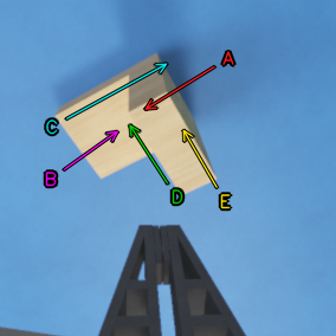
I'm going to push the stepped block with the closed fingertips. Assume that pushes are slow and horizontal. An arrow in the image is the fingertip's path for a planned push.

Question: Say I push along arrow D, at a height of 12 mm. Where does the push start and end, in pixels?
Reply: From [167, 183] to [130, 125]

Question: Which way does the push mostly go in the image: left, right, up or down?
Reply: up

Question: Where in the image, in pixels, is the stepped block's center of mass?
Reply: [147, 120]

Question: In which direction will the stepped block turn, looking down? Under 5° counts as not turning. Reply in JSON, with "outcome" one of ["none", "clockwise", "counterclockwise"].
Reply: {"outcome": "clockwise"}
